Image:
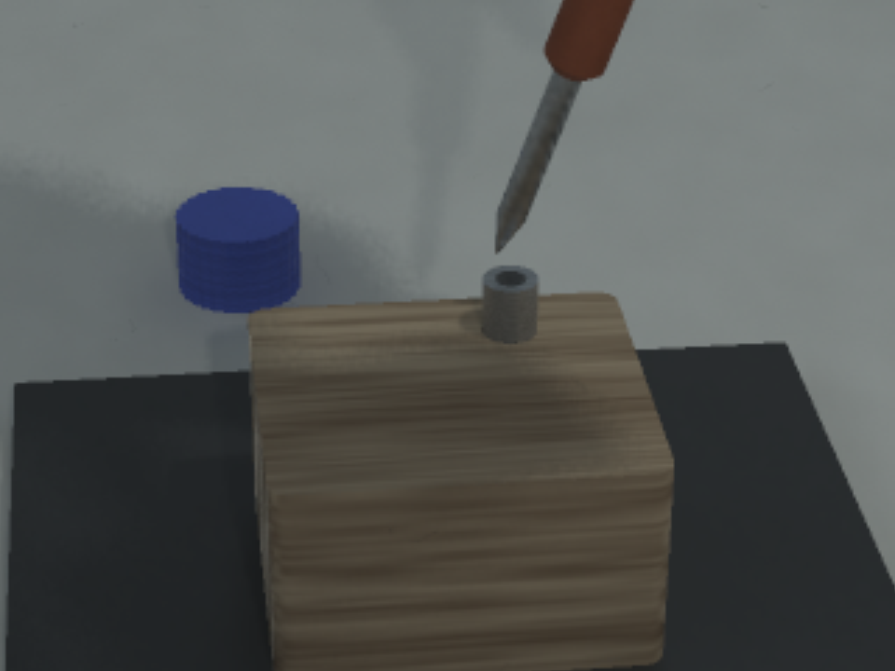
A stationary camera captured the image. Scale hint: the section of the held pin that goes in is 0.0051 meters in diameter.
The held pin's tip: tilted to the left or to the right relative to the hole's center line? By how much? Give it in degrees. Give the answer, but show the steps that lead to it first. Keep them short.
Tip at (496, 252)
30 mm back along its center line: (556, 103)
If it were straight, that would be at (499, 87)
The difference has a component of 57.7 px to the right
At about 6.18 px/mm, that's 57.7 / 6.18 = 9.3 mm
Its top leans asin(9.3 / 30) = 18° that way, so its tip points to the left
Answer: 18° left
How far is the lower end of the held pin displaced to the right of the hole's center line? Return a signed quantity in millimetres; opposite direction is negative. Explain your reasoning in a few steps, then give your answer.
Tip at (496, 252), hole at (510, 278)
Gap along the axis ≈ 1.5 mm
Pushed straight in, it lands at (496, 260)
Its miss has a component of 14.3 px to the left
Scale that way ≈ 5.97 px/mm
Offset = 14.3 / 5.97 = 2.4 mm
Answer: -2.4
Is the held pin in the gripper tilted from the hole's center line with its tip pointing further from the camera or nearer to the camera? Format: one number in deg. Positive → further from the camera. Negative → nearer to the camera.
4
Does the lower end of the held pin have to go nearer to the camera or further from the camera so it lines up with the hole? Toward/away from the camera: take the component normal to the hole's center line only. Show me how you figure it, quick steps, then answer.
Tip at (496, 252), hole at (510, 278)
Gap along the axis ≈ 1.5 mm
Pushed straight in, it lands at (496, 260)
Its miss has a component of 17.6 px further from the camera
Scale that way ≈ 2.82 px/mm
Offset = 17.6 / 2.82 = 6.2 mm
Answer: Nearer
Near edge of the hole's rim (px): (510, 286)
